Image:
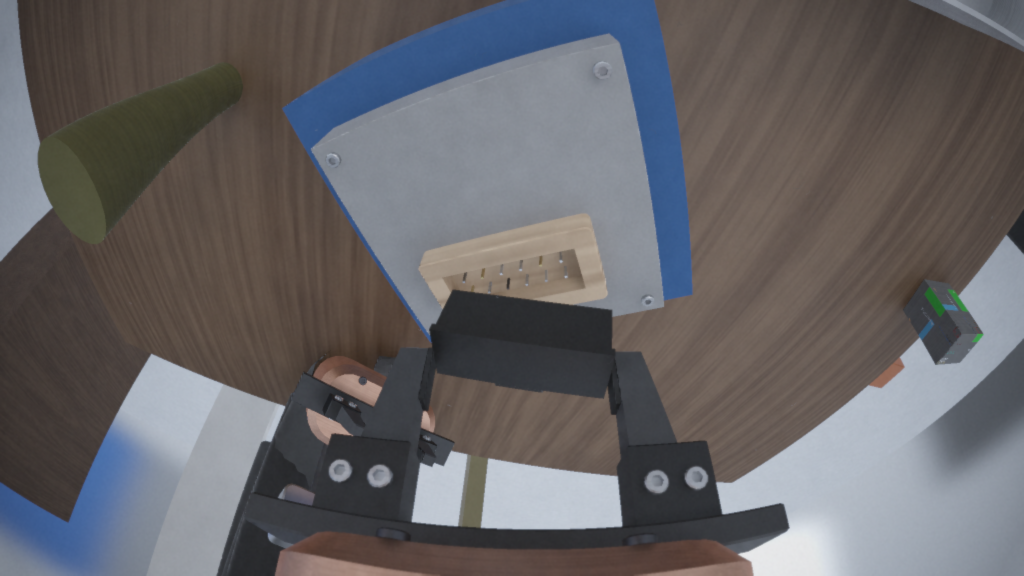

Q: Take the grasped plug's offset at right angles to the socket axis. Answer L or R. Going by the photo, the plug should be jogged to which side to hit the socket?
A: L
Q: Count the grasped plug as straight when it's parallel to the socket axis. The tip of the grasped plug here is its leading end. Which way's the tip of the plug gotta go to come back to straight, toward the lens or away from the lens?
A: Toward
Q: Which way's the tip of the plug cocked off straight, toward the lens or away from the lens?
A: Away
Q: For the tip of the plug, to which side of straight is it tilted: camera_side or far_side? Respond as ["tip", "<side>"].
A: ["tip", "far_side"]
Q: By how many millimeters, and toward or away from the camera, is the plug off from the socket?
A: 5.2 mm toward the camera.
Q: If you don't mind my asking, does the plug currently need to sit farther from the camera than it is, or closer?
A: farther
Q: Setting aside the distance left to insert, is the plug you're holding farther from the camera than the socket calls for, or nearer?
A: Nearer
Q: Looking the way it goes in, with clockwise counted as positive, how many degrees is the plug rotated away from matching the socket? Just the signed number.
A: +18
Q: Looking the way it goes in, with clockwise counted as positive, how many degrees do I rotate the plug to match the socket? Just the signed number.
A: -18
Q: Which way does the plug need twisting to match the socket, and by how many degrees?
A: Counterclockwise, 18°
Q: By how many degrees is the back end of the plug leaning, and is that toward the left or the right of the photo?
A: 8°, toward the left.
